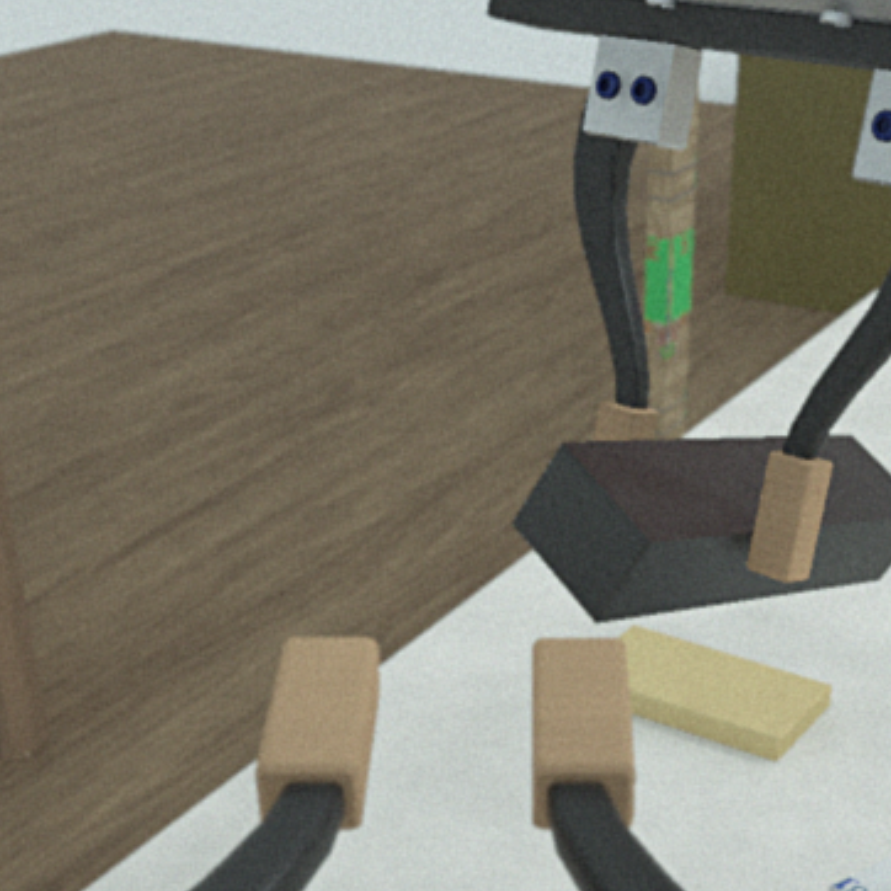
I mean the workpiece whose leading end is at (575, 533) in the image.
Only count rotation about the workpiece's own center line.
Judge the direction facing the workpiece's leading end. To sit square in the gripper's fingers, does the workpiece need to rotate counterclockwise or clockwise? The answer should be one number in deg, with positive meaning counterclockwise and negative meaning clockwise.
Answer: +27

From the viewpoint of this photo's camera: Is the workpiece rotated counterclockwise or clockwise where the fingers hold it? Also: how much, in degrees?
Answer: 27° clockwise
